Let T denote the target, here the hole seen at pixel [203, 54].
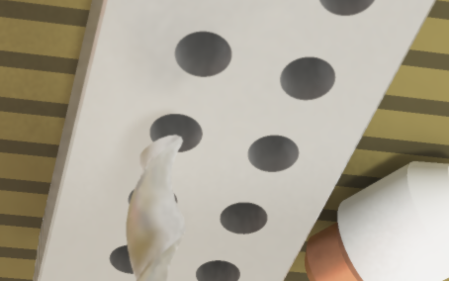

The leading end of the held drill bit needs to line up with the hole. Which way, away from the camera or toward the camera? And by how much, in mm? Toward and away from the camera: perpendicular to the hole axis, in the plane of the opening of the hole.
toward, 11 mm

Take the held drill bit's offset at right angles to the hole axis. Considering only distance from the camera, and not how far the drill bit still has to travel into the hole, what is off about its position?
It is too far from the camera

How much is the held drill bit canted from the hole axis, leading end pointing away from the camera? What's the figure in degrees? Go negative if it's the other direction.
+2

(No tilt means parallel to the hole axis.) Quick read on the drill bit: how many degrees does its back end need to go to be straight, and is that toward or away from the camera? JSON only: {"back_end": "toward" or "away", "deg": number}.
{"back_end": "away", "deg": 2}

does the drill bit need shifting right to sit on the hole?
yes

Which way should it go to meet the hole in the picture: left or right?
Right

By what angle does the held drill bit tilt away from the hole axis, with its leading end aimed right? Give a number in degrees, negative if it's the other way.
0
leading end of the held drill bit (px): (160, 150)
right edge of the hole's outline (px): (231, 55)
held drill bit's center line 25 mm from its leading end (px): (153, 268)

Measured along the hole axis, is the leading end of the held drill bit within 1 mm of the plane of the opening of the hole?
no
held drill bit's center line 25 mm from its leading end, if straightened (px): (154, 272)
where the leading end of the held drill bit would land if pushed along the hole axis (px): (162, 104)
